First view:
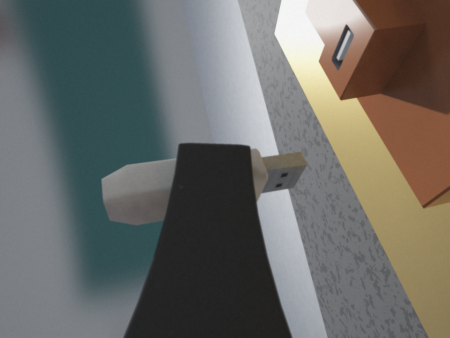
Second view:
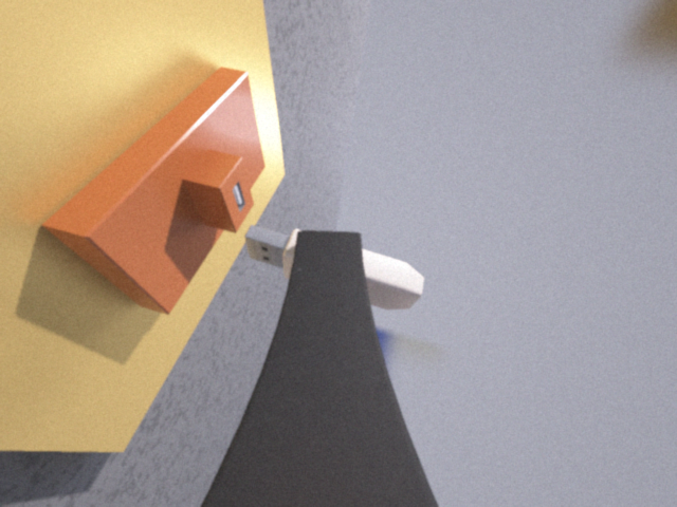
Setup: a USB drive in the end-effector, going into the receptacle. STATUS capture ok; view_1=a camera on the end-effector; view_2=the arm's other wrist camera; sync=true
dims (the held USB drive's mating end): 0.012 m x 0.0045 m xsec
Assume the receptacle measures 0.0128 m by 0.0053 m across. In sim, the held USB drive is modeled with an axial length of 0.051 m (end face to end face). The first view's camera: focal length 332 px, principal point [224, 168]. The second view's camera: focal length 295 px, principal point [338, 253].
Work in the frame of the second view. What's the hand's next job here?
Tilt the USB drive's tail end 3 deg up in the image and 4 deg towards the camera, pivoting on its tip. Move the USB drive 13.8 mm up in the image and 28.8 mm away from the camera. Then guide it straight in.
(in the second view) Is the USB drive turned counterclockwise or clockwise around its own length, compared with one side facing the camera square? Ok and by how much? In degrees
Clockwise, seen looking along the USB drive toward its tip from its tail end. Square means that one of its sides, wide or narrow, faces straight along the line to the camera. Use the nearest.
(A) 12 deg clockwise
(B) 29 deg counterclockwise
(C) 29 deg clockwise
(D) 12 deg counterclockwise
C
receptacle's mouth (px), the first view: [342, 48]
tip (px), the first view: [297, 170]
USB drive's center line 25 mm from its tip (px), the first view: [209, 184]
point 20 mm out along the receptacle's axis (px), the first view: [277, 57]
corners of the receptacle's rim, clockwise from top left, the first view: [346, 22], [354, 35], [338, 71], [331, 59]
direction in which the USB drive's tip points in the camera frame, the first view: [0.96, -0.14, 0.25]
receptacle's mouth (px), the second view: [239, 197]
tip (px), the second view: [250, 241]
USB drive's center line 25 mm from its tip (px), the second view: [331, 267]
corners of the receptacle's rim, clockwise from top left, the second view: [238, 180], [245, 203], [239, 212], [232, 189]
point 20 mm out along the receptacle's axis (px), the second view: [287, 208]
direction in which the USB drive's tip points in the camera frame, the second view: [-0.95, -0.30, 0.03]
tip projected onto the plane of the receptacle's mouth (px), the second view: [185, 224]
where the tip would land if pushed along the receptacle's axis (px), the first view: [365, 156]
